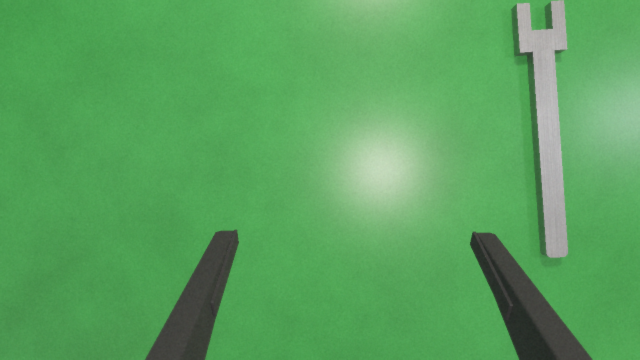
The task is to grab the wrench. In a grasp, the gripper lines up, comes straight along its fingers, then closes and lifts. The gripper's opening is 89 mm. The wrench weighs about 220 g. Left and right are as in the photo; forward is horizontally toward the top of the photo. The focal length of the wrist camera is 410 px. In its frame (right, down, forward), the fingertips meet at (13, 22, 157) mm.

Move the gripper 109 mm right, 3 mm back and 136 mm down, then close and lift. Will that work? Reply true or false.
false

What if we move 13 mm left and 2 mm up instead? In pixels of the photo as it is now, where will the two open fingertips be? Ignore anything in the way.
(202, 236) and (437, 238)

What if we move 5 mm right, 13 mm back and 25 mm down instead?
(261, 258) and (461, 260)

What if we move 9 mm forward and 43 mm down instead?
(257, 206) and (440, 207)

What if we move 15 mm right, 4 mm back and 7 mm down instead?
(279, 243) and (503, 245)
